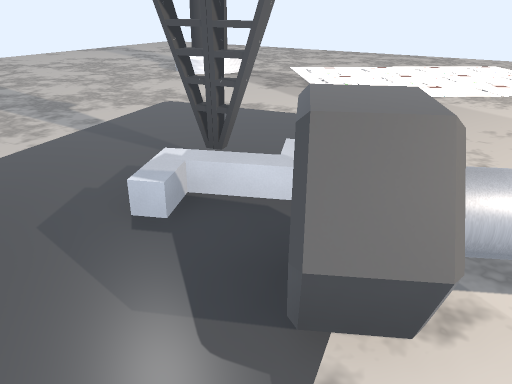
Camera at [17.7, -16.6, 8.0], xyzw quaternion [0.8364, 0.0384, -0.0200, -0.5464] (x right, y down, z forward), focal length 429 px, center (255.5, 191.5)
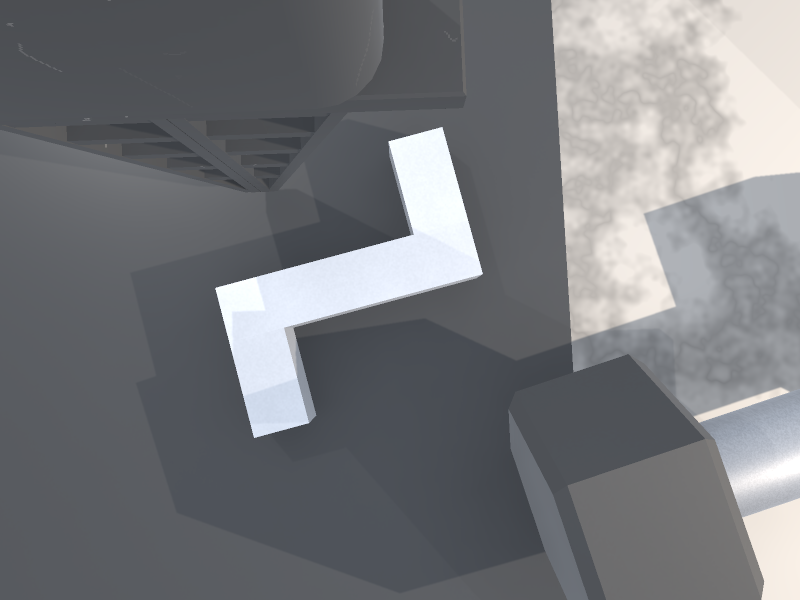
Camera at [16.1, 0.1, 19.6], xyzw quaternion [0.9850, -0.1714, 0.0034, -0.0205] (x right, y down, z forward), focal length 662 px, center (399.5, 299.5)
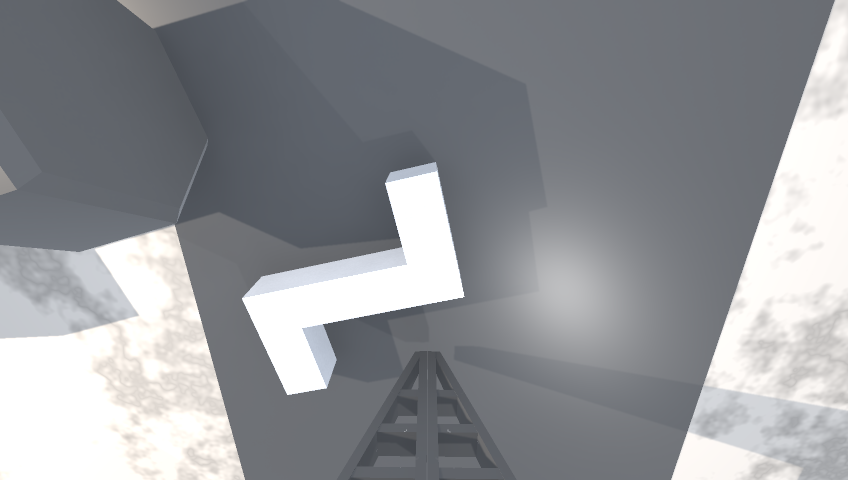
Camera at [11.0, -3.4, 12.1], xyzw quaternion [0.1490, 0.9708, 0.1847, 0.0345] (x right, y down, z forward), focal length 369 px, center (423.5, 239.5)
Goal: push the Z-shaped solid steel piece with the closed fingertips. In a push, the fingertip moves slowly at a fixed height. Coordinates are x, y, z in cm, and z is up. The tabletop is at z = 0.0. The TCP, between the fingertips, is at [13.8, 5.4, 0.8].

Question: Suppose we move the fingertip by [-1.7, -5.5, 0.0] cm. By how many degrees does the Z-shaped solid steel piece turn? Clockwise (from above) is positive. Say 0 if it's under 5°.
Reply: -35

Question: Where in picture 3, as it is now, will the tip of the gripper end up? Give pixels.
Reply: [426, 211]

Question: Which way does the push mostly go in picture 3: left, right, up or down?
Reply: up

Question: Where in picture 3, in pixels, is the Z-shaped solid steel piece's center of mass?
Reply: [356, 286]

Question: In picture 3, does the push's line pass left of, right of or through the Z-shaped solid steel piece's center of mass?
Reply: Right of it

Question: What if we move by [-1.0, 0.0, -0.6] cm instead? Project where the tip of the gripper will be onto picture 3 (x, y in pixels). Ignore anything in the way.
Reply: [451, 341]

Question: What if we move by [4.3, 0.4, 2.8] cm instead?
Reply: [304, 456]

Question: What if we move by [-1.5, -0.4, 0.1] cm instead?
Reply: [464, 342]

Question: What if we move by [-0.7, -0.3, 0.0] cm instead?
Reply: [442, 346]
